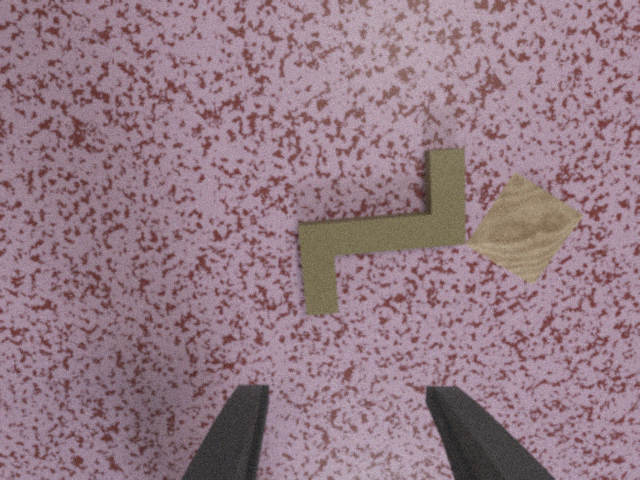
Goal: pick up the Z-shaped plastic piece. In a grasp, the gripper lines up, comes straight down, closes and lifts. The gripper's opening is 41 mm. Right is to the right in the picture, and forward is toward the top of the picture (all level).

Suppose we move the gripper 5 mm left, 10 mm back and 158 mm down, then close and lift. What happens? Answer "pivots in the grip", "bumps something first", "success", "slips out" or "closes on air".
closes on air

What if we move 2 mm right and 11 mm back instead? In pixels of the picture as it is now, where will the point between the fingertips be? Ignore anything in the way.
(352, 429)

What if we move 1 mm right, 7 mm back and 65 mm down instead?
(336, 320)
